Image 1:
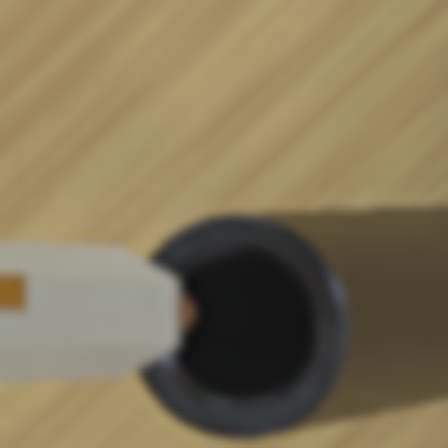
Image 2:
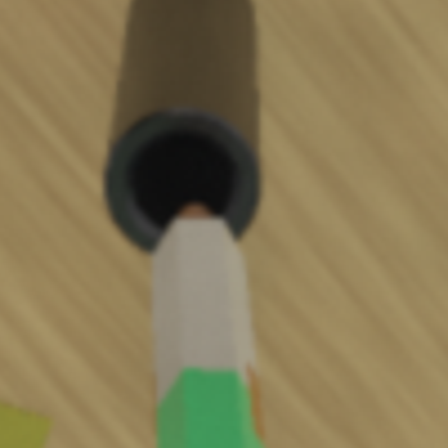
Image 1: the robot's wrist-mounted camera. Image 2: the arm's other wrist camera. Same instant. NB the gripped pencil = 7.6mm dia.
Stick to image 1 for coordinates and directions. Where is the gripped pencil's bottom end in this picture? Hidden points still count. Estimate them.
(190, 312)

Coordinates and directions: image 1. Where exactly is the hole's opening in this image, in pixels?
(234, 327)

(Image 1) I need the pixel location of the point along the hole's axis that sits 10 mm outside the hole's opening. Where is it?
(184, 333)

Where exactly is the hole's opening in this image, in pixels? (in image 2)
(182, 187)

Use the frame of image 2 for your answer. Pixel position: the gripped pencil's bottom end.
(194, 206)

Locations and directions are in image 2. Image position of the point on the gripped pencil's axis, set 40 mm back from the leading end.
(206, 380)

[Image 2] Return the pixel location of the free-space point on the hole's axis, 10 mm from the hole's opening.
(180, 222)

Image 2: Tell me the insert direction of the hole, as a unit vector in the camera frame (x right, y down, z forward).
[-0.01, -0.48, 0.87]

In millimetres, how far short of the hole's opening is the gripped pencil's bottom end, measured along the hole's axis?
7.0 mm

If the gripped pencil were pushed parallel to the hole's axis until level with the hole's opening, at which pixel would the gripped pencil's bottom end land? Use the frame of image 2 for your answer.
(195, 182)

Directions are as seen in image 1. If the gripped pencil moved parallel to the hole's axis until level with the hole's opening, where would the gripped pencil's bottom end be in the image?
(225, 308)

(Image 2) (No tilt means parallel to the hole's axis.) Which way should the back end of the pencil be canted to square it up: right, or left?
It should be canted left.

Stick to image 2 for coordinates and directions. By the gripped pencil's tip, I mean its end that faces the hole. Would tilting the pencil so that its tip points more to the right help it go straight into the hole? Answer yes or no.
yes

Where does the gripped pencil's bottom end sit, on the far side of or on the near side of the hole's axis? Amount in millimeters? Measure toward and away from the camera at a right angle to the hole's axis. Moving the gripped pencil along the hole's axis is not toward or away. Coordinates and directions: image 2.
near side, 0.6 mm

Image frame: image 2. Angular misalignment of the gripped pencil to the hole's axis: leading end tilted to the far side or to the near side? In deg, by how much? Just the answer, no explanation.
near side, 1°

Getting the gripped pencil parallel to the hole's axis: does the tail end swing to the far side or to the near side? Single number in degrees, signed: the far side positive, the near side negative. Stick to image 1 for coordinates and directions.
1

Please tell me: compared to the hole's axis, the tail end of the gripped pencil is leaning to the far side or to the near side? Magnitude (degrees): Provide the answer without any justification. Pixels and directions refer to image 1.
near side, 1°

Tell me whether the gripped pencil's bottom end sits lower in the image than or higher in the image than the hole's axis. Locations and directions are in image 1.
higher

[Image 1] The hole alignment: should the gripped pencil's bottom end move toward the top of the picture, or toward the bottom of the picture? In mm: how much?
down, 1.2 mm
